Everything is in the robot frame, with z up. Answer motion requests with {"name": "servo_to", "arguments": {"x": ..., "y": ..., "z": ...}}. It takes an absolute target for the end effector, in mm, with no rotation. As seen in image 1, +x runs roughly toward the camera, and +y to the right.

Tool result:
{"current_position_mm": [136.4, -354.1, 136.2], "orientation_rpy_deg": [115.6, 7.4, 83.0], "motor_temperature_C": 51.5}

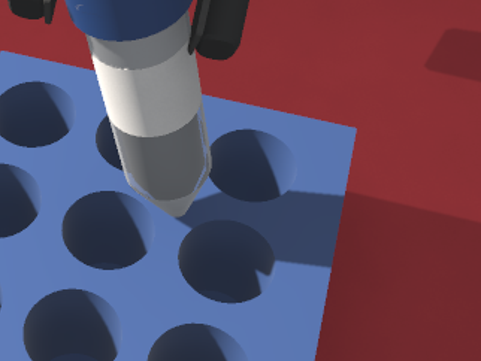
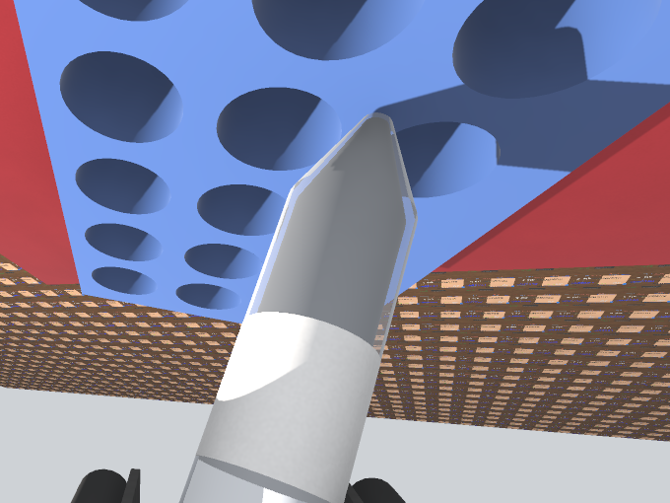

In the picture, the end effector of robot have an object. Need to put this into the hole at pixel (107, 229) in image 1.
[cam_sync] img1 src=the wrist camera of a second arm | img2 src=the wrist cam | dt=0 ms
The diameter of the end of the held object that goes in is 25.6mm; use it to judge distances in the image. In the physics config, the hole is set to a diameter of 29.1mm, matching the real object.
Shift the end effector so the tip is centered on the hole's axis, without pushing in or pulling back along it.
{"name": "servo_to", "arguments": {"x": 143.9, "y": -375.2, "z": 136.2}}
